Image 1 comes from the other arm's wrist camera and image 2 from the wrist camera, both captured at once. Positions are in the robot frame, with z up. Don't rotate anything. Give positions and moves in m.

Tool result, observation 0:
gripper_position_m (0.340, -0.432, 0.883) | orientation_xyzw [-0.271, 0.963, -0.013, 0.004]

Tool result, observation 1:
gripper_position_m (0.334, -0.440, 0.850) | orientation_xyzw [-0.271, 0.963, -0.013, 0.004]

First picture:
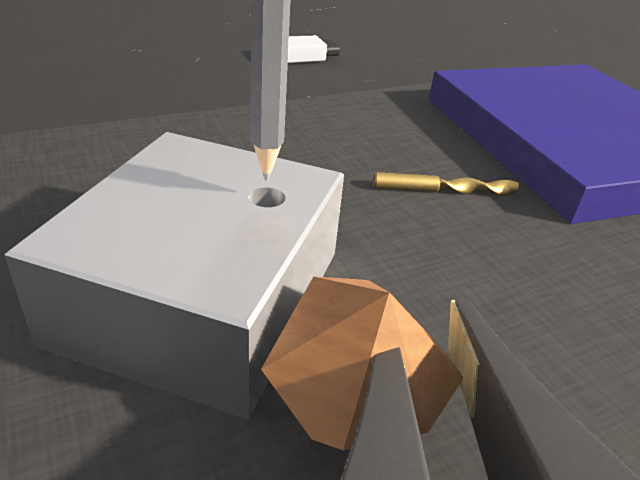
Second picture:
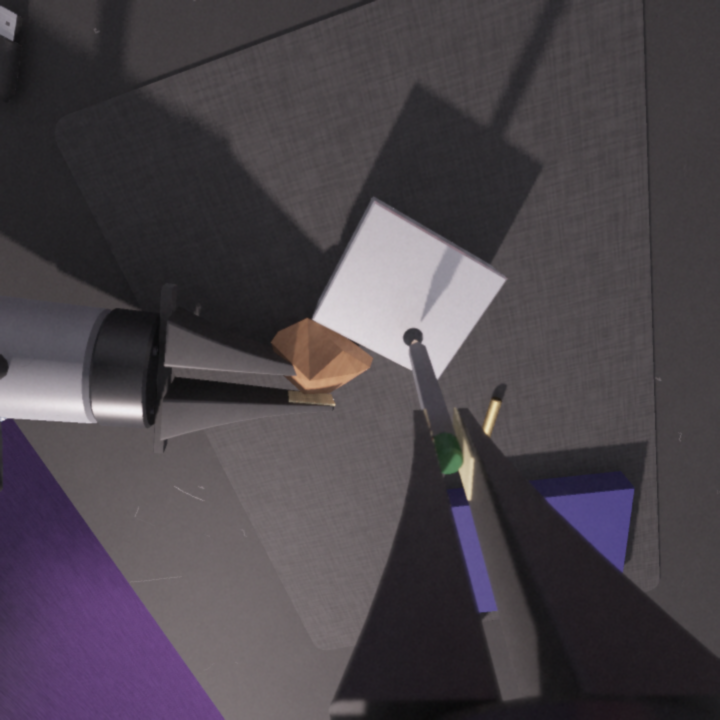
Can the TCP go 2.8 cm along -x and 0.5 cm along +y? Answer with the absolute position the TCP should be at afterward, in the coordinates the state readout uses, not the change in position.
(0.306, -0.435, 0.850)
